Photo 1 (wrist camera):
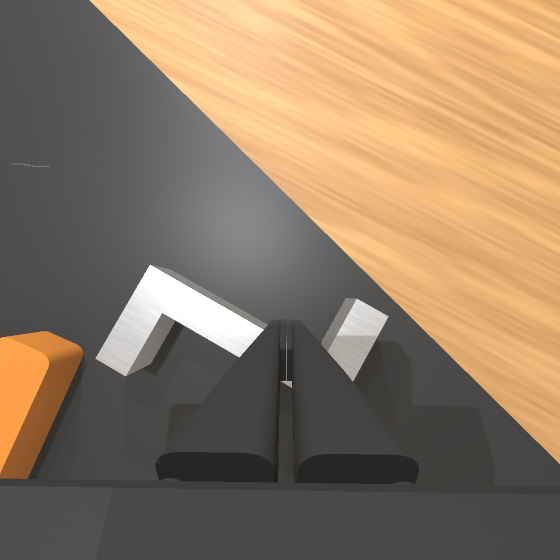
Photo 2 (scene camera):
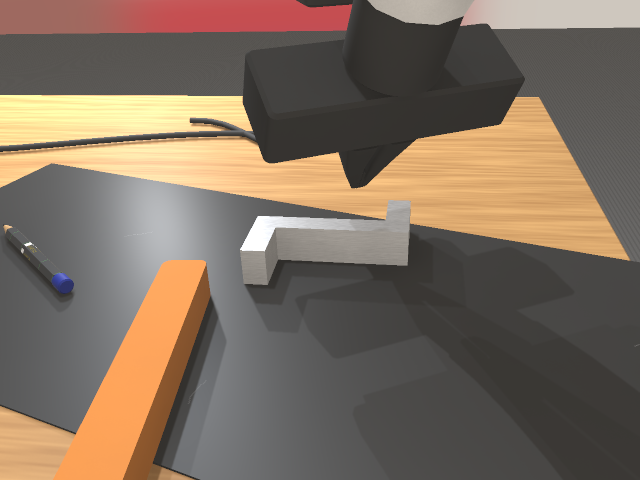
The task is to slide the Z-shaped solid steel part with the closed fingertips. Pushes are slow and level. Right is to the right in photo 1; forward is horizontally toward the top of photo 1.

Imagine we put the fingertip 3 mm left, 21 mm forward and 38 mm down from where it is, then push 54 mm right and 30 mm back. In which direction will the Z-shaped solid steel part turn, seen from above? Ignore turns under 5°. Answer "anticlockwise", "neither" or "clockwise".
clockwise
